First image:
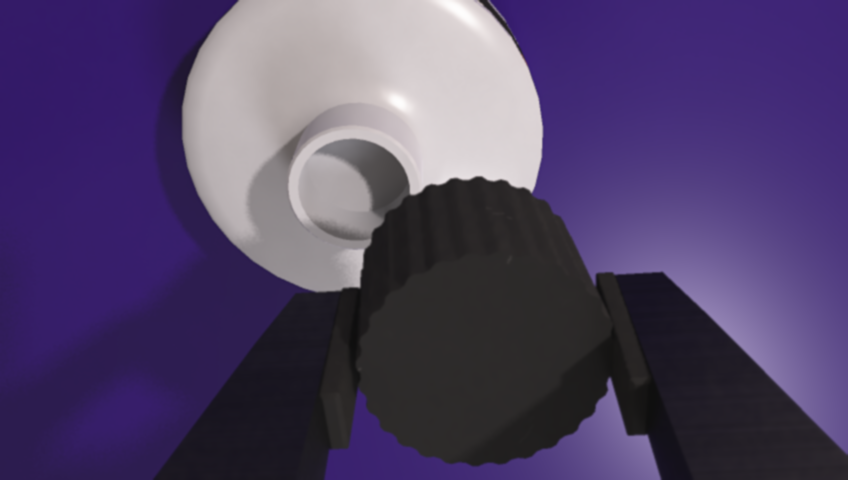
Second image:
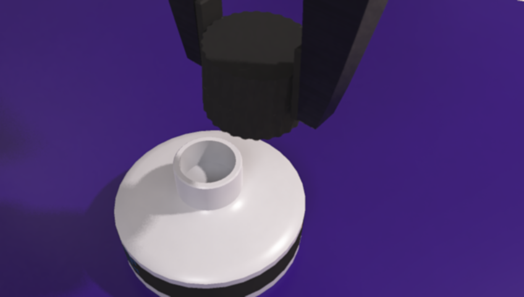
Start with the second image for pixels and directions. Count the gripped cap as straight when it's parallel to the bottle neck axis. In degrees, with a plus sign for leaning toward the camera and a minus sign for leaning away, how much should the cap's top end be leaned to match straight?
-2°
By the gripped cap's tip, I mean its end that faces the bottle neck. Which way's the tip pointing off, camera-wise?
Away from the camera.
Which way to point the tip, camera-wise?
Toward the camera.
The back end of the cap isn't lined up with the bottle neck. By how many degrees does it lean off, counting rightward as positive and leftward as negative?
+3°
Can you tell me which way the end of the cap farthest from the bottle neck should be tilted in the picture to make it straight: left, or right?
Left
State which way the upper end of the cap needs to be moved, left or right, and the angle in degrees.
Left, 3 degrees
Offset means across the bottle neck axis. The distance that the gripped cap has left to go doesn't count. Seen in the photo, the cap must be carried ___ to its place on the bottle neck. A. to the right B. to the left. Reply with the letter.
B
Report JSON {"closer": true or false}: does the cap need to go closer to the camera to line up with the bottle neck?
{"closer": false}
